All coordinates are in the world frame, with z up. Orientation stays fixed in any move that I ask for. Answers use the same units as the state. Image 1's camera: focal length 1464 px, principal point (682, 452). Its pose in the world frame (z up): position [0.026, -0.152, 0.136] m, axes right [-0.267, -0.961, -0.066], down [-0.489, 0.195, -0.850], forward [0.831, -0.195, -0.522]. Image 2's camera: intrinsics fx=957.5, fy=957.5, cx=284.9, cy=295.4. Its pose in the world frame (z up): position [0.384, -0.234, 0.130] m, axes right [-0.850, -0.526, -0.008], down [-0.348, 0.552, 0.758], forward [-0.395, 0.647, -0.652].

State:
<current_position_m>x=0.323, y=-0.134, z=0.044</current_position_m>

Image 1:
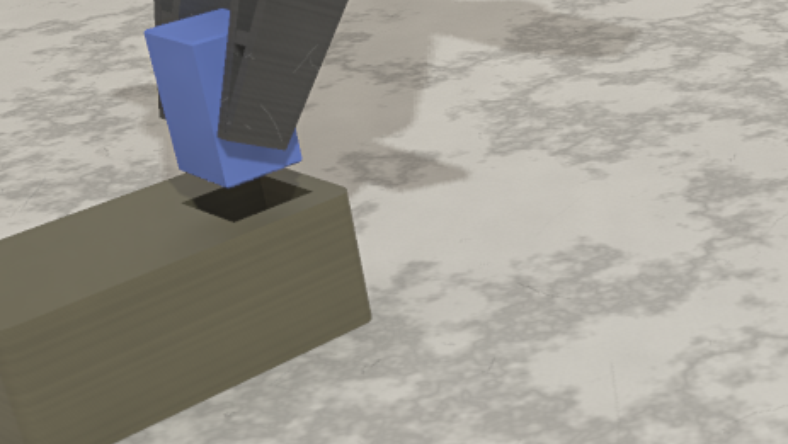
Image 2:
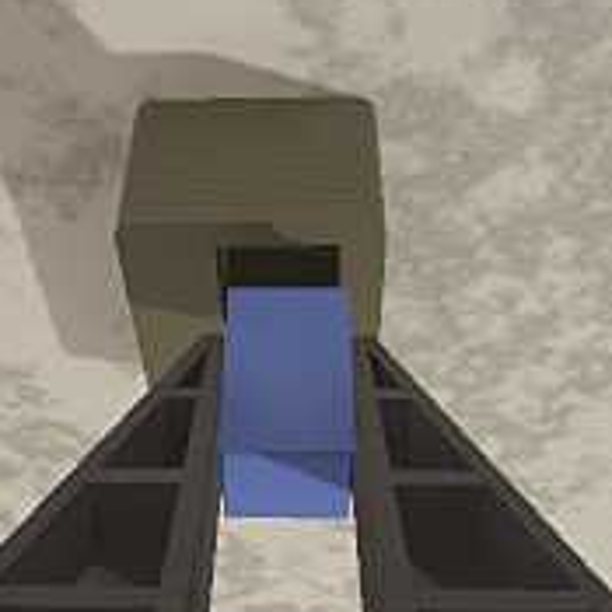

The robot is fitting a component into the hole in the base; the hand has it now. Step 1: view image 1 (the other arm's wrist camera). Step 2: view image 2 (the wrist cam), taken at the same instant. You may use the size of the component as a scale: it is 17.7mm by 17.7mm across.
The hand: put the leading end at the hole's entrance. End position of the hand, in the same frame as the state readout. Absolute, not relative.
x=0.324, y=-0.134, z=0.037
